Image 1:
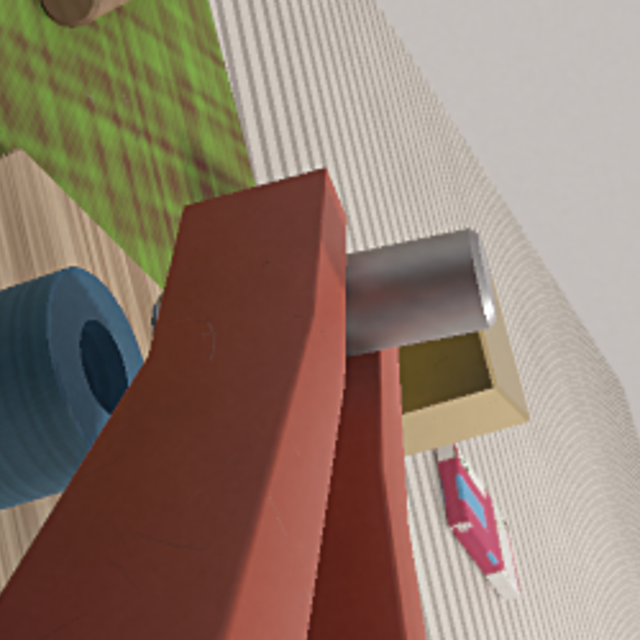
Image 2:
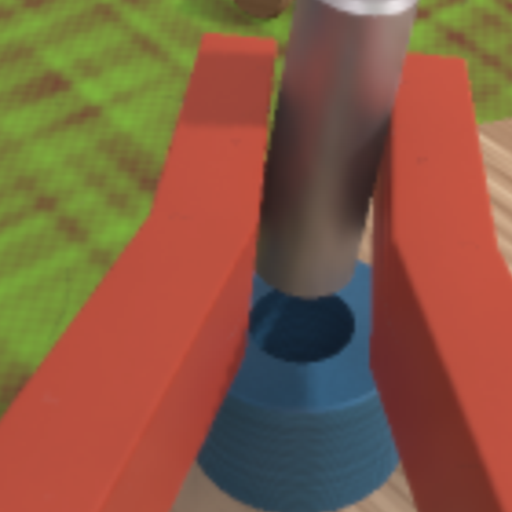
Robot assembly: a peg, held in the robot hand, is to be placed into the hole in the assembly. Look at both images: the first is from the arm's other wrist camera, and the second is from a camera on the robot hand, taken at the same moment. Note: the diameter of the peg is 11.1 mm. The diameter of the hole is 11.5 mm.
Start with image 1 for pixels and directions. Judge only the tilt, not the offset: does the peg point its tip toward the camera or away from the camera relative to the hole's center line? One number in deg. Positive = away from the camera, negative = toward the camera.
-4

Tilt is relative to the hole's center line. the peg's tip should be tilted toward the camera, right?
no

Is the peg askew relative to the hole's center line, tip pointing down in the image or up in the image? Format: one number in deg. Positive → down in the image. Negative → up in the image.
-6
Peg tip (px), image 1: (166, 342)
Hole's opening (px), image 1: (104, 367)
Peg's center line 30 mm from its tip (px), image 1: (425, 289)
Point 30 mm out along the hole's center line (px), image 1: (349, 290)
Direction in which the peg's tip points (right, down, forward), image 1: [-0.96, 0.21, 0.18]
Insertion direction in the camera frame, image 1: [-0.92, 0.31, 0.25]
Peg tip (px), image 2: (301, 264)
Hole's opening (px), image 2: (301, 323)
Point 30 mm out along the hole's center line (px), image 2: (309, 100)
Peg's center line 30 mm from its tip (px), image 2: (349, 33)
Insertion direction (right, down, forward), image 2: [-0.04, 0.81, 0.58]
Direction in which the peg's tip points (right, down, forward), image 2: [-0.16, 0.80, 0.57]
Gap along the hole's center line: 7.8 mm
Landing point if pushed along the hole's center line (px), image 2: (299, 318)
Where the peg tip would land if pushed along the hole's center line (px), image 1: (104, 361)
